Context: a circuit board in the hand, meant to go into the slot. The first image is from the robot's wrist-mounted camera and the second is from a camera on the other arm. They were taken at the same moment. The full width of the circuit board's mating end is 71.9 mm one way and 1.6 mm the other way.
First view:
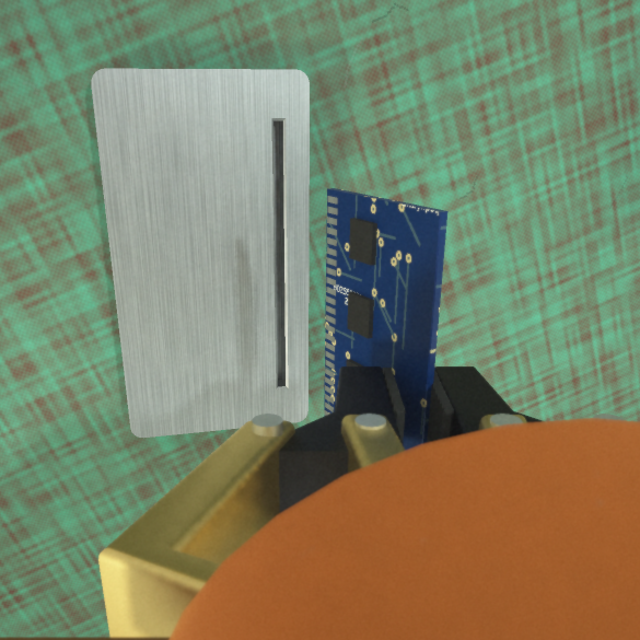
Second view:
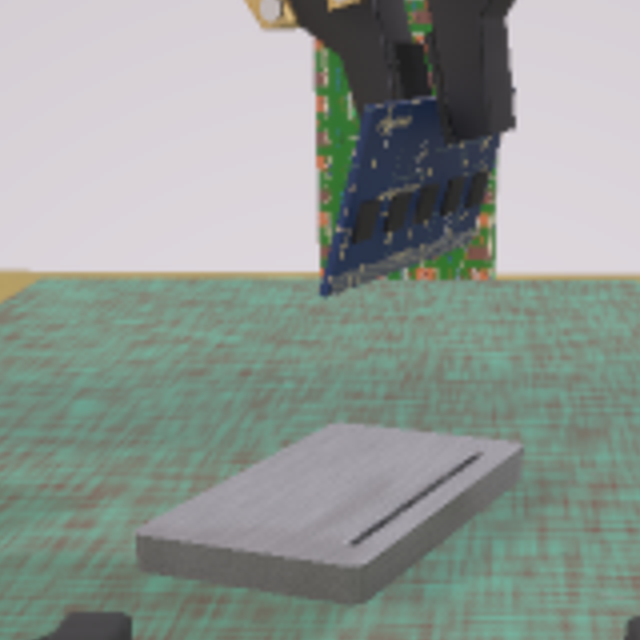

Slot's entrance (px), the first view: (280, 264)
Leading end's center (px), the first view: (327, 361)
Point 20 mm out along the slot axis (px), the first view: (296, 282)
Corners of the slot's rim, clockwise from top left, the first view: (274, 123), (283, 123), (286, 384), (278, 385)
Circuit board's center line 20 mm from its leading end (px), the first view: (381, 391)
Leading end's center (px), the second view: (401, 267)
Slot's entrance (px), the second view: (420, 493)
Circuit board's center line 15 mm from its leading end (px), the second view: (422, 194)
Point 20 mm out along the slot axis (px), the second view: (421, 404)
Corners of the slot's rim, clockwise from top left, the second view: (346, 541), (474, 451), (483, 453), (356, 543)
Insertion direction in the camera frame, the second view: [0.00, 0.91, 0.42]
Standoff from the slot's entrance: 0.0502 m
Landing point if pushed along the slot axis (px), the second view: (402, 506)
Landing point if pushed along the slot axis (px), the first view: (280, 299)
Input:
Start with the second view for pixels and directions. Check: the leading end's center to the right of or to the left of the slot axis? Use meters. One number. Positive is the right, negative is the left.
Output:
-0.0040
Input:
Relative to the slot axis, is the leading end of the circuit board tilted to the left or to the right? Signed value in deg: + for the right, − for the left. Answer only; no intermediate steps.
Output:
-16
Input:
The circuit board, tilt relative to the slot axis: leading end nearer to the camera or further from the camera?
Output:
Further
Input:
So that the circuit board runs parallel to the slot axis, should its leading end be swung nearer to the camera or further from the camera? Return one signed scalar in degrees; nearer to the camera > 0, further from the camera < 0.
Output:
+7
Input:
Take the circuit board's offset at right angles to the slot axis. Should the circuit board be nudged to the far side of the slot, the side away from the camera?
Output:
Yes
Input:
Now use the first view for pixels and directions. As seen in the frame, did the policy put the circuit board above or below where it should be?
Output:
Below
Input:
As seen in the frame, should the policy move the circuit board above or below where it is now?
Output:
Above
